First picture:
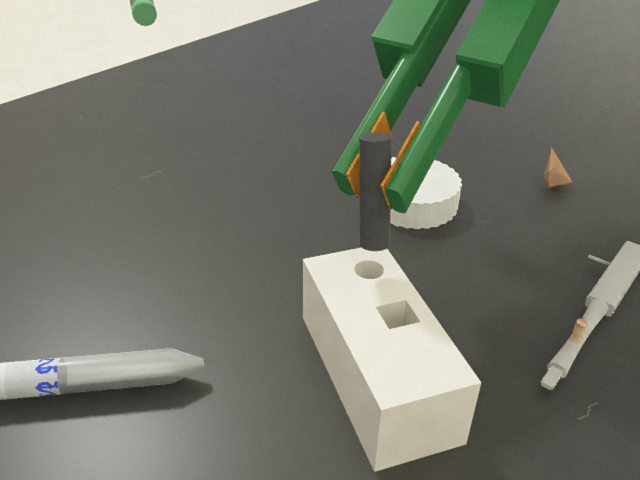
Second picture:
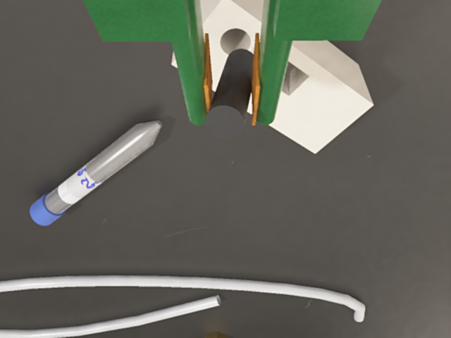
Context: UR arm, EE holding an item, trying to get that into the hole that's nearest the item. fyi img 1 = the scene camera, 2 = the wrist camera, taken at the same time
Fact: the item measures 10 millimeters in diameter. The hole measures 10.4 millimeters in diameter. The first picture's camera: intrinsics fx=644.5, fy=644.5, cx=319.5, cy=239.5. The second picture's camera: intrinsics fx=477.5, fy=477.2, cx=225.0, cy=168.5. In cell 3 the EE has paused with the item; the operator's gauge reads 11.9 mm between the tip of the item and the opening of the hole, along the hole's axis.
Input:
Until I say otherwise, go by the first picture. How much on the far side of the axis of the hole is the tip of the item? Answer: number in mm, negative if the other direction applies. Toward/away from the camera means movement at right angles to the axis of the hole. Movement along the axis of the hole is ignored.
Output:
-1.5
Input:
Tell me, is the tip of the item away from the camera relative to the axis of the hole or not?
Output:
No
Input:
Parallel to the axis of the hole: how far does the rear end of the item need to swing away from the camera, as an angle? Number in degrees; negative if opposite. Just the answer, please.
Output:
-10.6
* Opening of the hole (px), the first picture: [369, 269]
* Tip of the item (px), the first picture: [374, 244]
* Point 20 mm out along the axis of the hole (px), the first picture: [373, 221]
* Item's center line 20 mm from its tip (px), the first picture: [375, 188]
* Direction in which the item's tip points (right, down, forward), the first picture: [0.03, 0.90, 0.43]
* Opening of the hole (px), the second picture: [235, 42]
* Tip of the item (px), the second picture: [241, 63]
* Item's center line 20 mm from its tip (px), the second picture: [233, 92]
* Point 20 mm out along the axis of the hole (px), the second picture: [236, 75]
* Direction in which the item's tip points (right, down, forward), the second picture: [0.15, -0.59, 0.80]
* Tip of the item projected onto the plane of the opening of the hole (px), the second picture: [240, 44]
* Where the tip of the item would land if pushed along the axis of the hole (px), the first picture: [372, 272]
